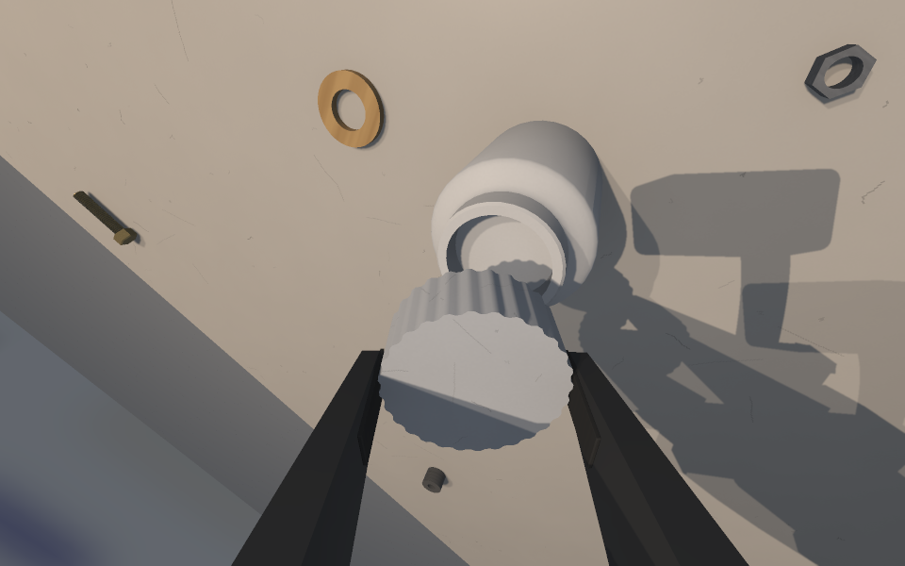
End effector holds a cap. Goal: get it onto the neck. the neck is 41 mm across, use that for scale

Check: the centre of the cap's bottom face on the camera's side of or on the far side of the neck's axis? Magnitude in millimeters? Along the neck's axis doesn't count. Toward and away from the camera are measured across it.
12.5 mm to the far side
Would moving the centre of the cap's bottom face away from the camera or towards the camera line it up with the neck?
Towards
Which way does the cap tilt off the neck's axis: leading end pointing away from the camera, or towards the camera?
Away
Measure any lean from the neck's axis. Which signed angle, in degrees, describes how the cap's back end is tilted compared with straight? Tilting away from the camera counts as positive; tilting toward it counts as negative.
-8.7°
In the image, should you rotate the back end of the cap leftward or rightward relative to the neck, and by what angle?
Leftward, 17.1°
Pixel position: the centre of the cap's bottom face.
(472, 340)
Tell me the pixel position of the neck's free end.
(496, 266)
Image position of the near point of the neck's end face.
(521, 212)
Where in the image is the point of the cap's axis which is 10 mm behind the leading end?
(473, 365)
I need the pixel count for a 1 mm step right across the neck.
3.2
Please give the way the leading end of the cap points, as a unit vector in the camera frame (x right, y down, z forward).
[0.01, -0.52, 0.86]
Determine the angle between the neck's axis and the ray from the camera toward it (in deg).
33.1
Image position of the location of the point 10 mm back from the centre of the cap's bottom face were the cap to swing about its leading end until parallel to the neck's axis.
(461, 365)
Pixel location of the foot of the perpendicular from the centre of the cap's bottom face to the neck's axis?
(477, 305)
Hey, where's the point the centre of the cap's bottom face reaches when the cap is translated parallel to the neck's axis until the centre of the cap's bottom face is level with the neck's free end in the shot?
(491, 298)
